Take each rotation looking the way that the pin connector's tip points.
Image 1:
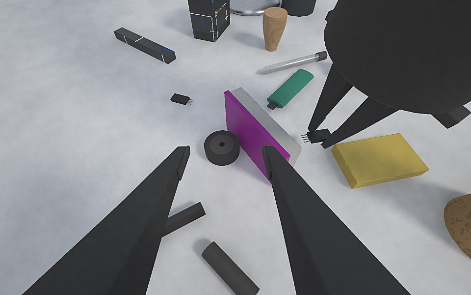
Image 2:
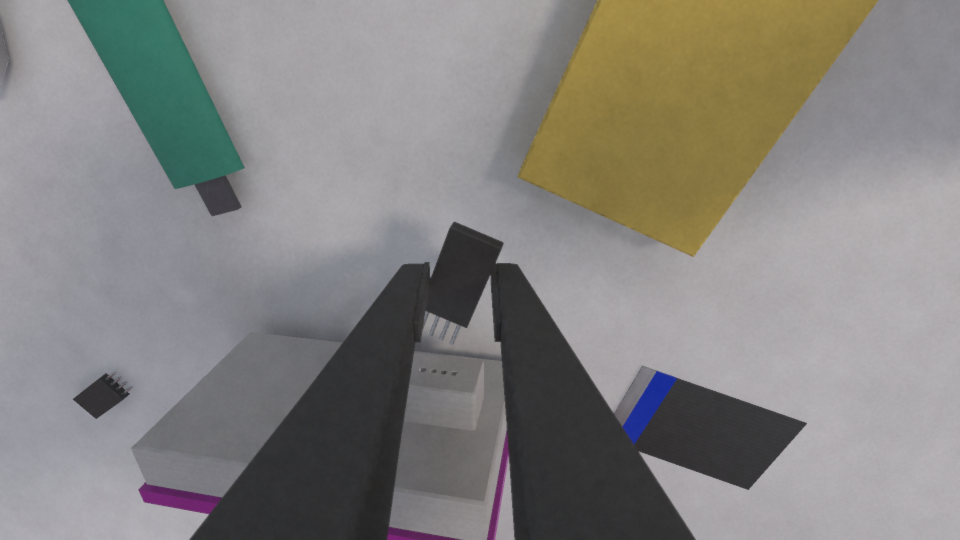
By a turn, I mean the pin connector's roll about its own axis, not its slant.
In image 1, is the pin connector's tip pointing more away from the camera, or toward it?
Toward
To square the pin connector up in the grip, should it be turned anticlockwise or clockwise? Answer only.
Anticlockwise
